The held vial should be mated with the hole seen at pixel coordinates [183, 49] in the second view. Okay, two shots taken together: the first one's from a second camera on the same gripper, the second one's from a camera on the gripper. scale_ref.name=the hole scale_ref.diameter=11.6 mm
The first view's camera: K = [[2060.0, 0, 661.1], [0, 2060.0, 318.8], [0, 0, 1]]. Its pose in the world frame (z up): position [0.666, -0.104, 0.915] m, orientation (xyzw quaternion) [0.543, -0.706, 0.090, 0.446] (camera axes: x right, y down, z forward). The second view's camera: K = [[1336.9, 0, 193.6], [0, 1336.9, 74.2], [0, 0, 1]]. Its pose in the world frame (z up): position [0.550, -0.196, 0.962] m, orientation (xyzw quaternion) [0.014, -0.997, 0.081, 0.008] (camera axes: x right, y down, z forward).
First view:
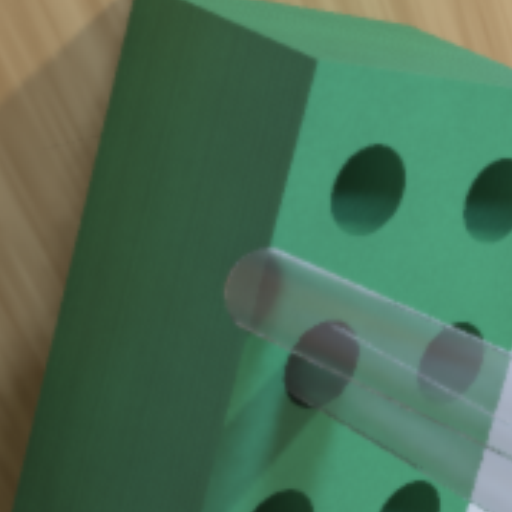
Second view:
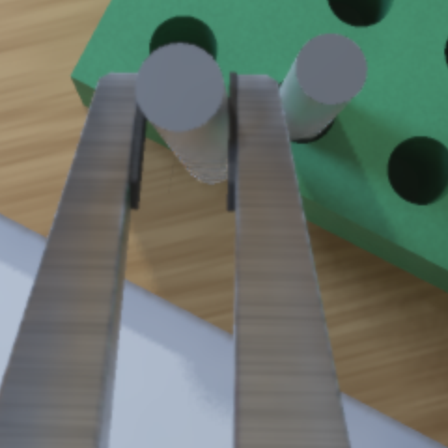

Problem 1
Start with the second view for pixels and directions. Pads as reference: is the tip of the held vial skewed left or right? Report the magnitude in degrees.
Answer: 2° right

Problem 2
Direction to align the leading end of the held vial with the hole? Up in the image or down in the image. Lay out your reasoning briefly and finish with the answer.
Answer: Tip at (212, 154), hole at (183, 49)
Gap along the axis ≈ 0.5 mm
Pushed straight in, it lands at (212, 154)
Its miss has a component of 105.5 px down in the image
Scale that way ≈ 5.91 px/mm
Offset = 105.5 / 5.91 = 17.9 mm
=> Up

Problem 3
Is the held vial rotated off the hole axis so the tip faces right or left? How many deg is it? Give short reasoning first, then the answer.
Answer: Tip at (212, 154)
50 mm back along its center line: (193, 115)
If it were straight, that would be at (224, 115)
The difference has a component of 31.0 px left
At about 7.73 px/mm, that's 31.0 / 7.73 = 4.0 mm
Its tail end leans asin(4.0 / 50) = 5° that way, so its tip points right
=> 5° right

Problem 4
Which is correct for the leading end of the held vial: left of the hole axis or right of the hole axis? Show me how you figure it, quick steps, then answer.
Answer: Tip at (212, 154), hole at (183, 49)
Gap along the axis ≈ 0.5 mm
Pushed straight in, it lands at (212, 154)
Its miss has a component of 28.6 px right
Scale that way ≈ 5.96 px/mm
Offset = 28.6 / 5.96 = 4.8 mm
=> Right
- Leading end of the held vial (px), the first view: (256, 287)
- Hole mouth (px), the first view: (368, 190)
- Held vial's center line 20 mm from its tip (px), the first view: (366, 338)
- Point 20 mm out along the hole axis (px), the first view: (482, 246)
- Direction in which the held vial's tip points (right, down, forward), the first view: [-0.72, -0.29, 0.63]
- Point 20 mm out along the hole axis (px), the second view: (184, 25)
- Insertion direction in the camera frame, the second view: [-0.02, 0.16, 0.99]
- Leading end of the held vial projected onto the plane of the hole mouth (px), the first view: (254, 285)
